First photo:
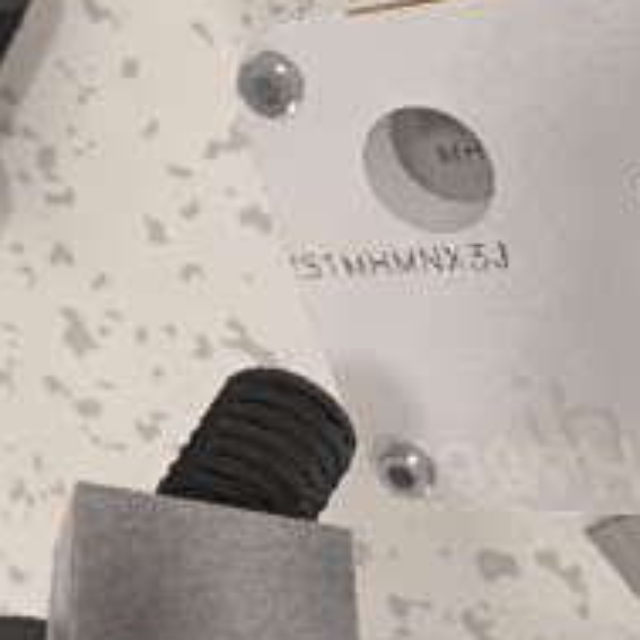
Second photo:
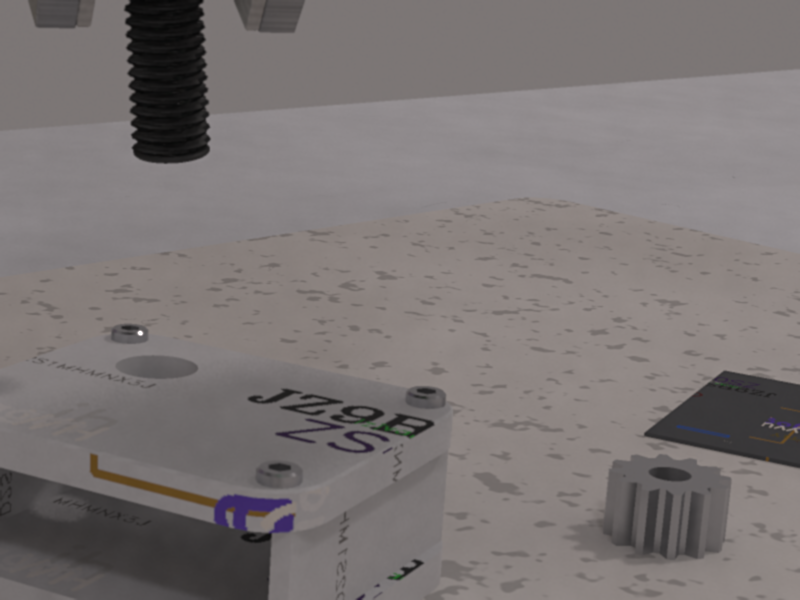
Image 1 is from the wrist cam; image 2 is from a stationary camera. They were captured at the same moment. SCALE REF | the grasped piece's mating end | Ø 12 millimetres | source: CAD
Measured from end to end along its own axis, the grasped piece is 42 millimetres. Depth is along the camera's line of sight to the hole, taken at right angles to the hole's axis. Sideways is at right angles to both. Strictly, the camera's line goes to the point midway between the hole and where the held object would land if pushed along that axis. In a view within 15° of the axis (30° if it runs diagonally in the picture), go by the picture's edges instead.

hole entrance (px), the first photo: (427, 171)
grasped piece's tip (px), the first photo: (290, 418)
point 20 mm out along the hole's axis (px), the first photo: (328, 288)
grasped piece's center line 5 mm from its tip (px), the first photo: (263, 462)
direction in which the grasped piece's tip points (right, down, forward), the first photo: [0.48, -0.70, 0.53]
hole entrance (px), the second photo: (157, 366)
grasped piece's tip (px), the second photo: (171, 153)
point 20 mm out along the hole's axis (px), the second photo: (161, 242)
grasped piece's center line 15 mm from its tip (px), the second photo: (166, 55)
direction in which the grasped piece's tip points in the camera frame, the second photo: [0.01, 0.93, 0.35]
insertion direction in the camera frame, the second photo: [-0.07, 0.97, 0.24]
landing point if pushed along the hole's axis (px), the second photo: (163, 375)
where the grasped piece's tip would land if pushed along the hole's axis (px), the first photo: (469, 198)
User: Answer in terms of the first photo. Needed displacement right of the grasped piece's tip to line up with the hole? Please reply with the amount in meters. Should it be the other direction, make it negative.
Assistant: -0.0045
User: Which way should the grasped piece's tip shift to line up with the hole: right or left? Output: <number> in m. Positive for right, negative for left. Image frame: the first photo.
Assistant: -0.0045
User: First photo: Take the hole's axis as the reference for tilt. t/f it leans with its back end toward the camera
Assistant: false
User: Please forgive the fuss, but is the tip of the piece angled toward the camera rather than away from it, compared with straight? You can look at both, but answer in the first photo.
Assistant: Yes
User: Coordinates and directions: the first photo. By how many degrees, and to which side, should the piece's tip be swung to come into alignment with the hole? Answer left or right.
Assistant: 6 degrees, right
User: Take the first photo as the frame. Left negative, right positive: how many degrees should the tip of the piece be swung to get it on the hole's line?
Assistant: 6°
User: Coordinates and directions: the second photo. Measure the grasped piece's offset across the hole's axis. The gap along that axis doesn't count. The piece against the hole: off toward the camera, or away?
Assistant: toward the camera
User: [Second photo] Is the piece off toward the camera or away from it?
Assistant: toward
